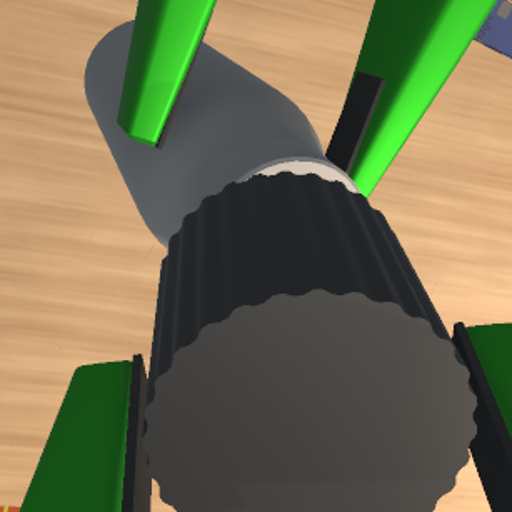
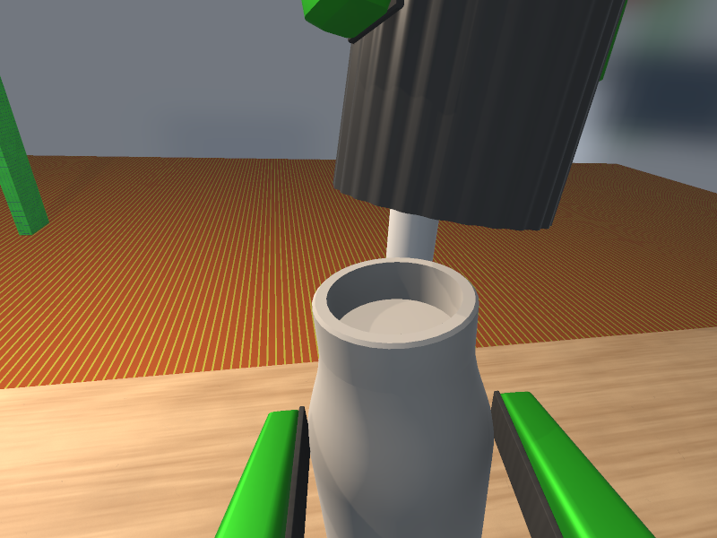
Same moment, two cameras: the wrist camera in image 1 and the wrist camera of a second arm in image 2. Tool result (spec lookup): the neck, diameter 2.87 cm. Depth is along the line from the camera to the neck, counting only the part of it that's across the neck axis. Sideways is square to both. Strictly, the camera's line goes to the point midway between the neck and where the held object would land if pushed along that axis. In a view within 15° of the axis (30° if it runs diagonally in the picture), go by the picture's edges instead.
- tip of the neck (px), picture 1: x=289, y=242
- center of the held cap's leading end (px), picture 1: x=282, y=284
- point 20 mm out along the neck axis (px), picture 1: x=344, y=305
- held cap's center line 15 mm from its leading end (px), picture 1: x=295, y=352
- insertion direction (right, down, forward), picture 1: [-0.32, -0.28, 0.91]
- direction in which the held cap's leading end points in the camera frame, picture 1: [-0.05, -0.32, 0.94]
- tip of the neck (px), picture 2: x=393, y=292
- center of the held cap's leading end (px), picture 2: x=437, y=200
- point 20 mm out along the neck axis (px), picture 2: x=389, y=179
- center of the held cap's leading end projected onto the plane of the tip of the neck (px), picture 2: x=436, y=286
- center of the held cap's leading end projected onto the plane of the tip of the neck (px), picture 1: x=245, y=236

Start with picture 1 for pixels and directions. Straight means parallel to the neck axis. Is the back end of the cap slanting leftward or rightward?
It slants leftward.

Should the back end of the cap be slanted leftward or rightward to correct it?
It should be slanted rightward.

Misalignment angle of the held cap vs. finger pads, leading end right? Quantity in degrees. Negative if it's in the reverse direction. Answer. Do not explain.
0

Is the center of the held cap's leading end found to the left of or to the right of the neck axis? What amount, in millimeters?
4.6 mm left

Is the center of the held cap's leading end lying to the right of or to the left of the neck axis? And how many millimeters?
4.6 mm left

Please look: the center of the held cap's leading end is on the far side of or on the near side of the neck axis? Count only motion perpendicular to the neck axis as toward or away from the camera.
near side

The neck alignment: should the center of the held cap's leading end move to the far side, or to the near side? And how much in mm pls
6.1 mm to the far side

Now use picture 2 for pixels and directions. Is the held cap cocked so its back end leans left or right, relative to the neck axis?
right

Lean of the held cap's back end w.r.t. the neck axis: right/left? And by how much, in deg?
12° right

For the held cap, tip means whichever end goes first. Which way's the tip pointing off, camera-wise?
Toward the camera.

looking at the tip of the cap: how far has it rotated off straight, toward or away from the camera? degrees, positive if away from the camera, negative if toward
-10°
